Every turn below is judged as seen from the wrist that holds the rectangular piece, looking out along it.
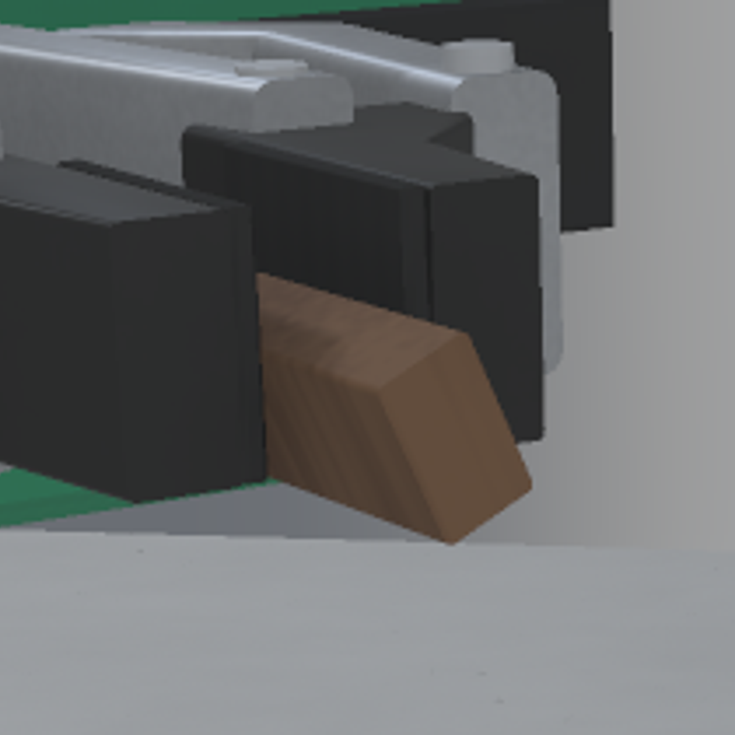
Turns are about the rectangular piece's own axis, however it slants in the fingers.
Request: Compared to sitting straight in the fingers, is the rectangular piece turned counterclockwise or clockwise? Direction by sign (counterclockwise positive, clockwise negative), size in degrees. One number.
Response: -24
